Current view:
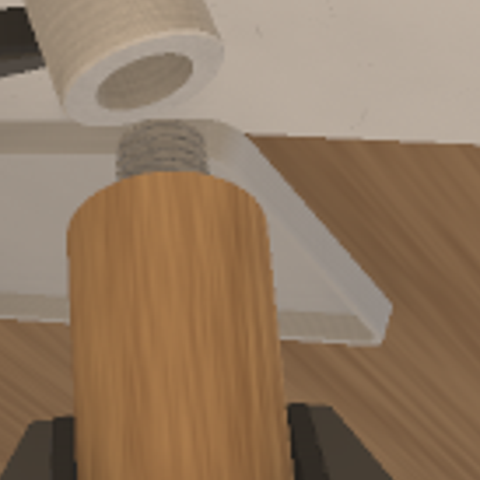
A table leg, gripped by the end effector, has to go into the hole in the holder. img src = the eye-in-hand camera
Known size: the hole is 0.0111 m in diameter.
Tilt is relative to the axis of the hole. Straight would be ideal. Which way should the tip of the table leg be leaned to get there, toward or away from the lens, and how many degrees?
Toward the lens, 17°

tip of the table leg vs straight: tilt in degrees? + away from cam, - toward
+17°

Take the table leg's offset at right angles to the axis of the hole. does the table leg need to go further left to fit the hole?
no

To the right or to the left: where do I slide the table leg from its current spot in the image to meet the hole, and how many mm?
To the right, 0.9 mm

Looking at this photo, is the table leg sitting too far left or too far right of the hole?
It's sitting too far left.

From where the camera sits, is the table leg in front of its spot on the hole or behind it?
behind

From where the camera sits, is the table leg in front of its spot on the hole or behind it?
behind

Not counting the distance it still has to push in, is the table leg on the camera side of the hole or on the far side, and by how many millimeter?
On the far side, 3.9 mm.

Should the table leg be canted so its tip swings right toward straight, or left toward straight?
Left
